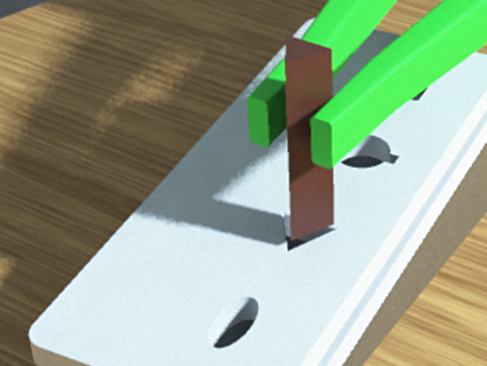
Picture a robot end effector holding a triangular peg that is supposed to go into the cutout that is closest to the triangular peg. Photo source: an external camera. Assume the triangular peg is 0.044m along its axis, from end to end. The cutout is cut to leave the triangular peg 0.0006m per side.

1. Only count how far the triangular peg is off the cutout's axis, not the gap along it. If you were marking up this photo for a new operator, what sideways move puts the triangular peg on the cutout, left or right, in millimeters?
Left, 0.8 mm

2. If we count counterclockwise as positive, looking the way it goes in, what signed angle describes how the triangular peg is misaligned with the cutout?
-5°

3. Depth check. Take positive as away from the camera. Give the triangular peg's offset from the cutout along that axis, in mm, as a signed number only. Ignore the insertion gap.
-0.9

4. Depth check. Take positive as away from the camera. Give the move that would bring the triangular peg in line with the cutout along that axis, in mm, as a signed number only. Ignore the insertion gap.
+0.9
